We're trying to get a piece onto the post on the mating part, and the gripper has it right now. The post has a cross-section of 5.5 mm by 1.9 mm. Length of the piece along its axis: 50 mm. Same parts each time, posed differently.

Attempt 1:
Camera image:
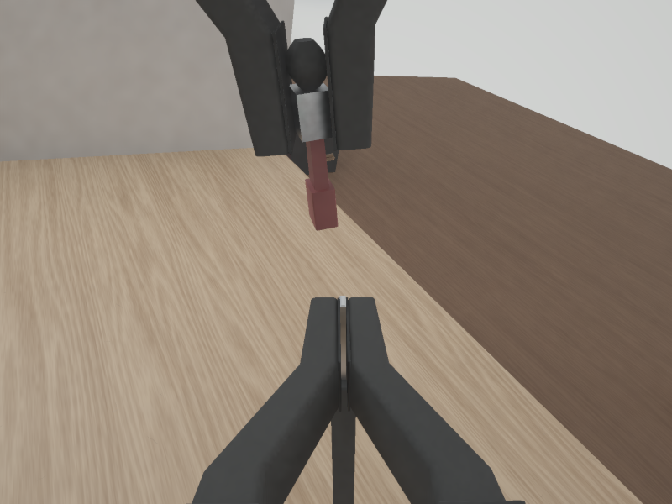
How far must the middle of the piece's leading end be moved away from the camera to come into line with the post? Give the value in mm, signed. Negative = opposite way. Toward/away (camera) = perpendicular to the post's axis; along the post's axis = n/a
-6.7
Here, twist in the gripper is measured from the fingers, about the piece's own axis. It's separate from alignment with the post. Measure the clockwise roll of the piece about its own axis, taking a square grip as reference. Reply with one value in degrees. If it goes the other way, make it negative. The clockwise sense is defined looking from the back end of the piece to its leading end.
-14
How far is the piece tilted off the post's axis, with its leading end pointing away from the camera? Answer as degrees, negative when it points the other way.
-1
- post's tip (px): (342, 300)
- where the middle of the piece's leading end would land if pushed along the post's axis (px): (325, 287)
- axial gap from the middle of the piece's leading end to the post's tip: 25.0 mm

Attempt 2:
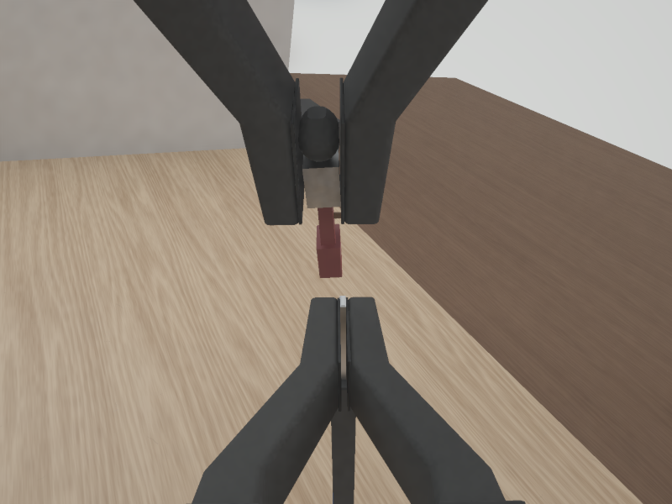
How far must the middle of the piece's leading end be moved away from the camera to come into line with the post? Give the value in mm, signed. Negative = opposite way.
-0.7
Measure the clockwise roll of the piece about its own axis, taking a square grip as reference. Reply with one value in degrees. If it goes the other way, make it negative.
0
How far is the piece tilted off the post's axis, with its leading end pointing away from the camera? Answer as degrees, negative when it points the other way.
+10
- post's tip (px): (342, 300)
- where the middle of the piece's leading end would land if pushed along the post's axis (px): (331, 298)
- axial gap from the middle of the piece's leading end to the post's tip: 12.8 mm
